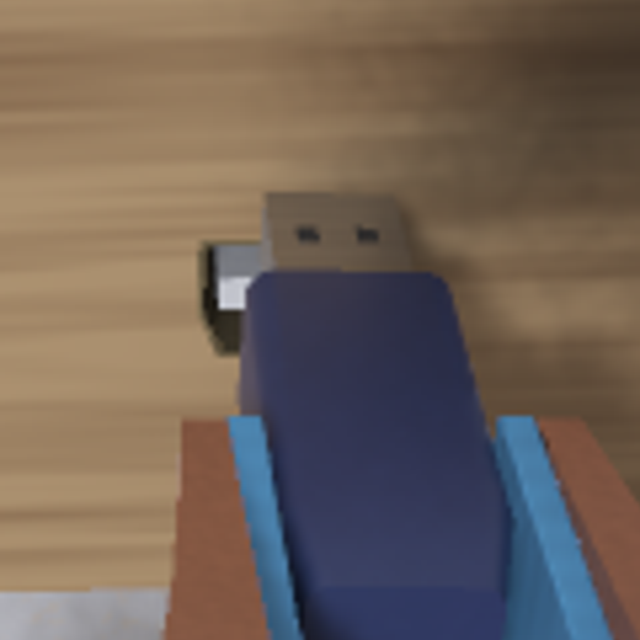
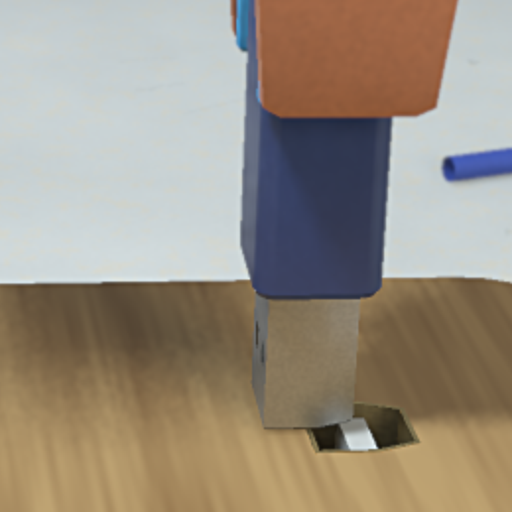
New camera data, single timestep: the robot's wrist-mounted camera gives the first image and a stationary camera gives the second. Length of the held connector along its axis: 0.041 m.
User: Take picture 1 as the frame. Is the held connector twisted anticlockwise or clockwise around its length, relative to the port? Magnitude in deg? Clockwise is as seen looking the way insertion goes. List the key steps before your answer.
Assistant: Across its tip, its midline runs from (259, 243) to (388, 245)
Matched to the port, that would run from (259, 244) to (388, 243)
So it's rolled about 2° clockwise
So: Clockwise, 2°
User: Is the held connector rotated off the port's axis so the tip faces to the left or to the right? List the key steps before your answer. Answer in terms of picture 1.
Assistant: Tip at (323, 244)
30 mm back along its center line: (374, 521)
If it were straight, that would be at (393, 528)
The difference has a component of 16.9 px to the left
At about 19.78 px/mm, that's 16.9 / 19.78 = 0.9 mm
Its tail end leans asin(0.9 / 30) = 2° that way, so its tip points to the right
So: Right
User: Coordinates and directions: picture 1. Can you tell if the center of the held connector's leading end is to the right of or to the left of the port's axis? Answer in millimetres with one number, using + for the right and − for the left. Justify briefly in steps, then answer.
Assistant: Tip at (323, 244), port at (270, 299)
Gap along the axis ≈ 0.3 mm
Pushed straight in, it lands at (323, 241)
Its miss has a component of 63.6 px to the right
Scale that way ≈ 16.05 px/mm
Offset = 63.6 / 16.05 = 4.0 mm
So: +4.0
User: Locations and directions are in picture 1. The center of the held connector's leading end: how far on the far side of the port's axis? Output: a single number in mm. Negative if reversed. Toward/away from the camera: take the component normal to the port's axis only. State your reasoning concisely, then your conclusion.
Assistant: Picture 1: tip at (323, 244), port at (270, 299)
Picture 2: tip at (302, 407), port at (358, 426)
Let g be the gap along the axis, d the offset away from picture 1's camera, and s the offset to the right in picture 1
s ≈ 4.0 mm
In picture 1 it looks -2.7 mm out along the axis: 0.52 g + 0.86 d - 0.02 s = -2.7
In picture 2 it looks 1.2 mm out along the axis: 0.91 g + 0.19 d + 0.38 s = 1.2
Solving: g = 0.3 mm, d = -3.2 mm
So: -3.2
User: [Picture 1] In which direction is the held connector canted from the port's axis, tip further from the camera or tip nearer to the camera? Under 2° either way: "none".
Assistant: none
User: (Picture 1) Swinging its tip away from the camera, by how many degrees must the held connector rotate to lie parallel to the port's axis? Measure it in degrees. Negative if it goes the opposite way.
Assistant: -1
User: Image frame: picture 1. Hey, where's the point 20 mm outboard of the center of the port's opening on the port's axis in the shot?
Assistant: (306, 479)
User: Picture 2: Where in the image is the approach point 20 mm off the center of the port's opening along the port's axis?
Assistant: (375, 189)
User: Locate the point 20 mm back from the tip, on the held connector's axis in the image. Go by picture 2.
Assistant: (314, 175)
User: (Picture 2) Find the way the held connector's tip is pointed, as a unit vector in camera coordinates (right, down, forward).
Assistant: [-0.01, 0.89, 0.45]
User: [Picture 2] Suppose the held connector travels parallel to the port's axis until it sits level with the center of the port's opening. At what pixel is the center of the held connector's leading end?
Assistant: (302, 411)
